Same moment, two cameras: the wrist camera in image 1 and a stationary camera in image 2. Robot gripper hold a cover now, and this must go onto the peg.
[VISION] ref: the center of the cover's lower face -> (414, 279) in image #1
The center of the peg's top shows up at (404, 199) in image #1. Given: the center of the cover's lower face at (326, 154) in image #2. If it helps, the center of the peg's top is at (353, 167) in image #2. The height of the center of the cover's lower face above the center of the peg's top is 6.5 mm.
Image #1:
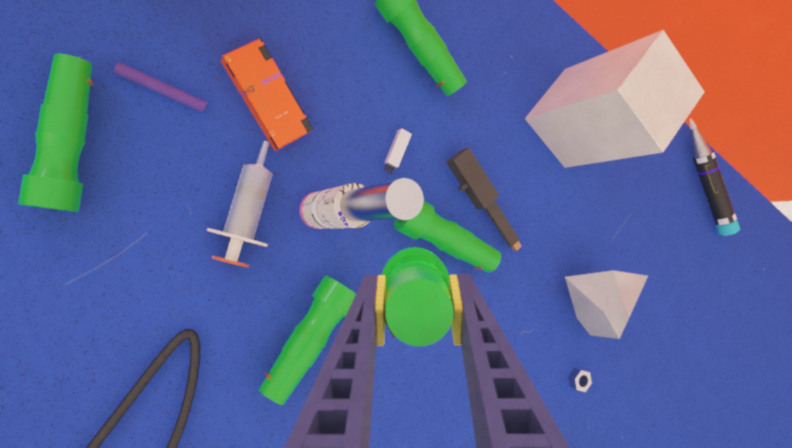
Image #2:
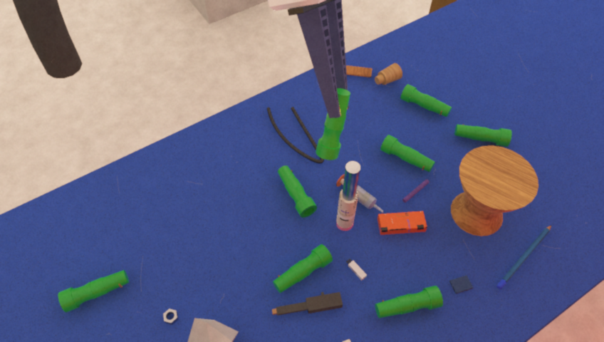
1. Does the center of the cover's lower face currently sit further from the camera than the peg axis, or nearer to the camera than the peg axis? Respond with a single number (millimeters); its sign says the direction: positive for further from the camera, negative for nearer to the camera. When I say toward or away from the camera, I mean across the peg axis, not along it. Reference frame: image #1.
3
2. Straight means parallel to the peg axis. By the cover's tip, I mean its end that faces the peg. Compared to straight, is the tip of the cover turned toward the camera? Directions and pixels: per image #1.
No
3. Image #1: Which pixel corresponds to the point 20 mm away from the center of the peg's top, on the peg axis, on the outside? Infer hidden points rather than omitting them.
(426, 196)
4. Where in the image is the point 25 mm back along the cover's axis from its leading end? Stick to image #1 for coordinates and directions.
(415, 287)
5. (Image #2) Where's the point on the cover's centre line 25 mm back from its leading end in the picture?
(331, 135)
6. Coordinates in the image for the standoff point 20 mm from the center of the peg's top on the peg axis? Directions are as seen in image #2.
(354, 157)
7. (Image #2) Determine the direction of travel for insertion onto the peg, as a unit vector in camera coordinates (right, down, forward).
[0.00, 0.56, 0.83]
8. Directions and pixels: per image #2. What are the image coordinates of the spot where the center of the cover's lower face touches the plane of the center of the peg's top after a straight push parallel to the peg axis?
(326, 157)
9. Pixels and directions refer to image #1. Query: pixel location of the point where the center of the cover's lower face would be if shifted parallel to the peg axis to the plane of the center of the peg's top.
(407, 278)
